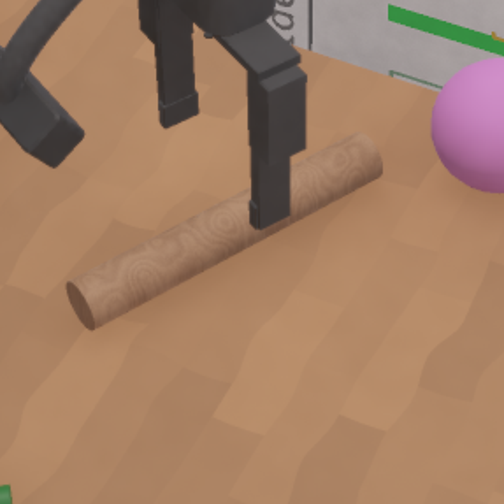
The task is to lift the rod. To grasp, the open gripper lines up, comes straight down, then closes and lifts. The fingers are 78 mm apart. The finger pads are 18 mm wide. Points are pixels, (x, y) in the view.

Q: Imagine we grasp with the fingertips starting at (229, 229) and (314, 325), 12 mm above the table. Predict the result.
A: A finger hits the rod on the way in.
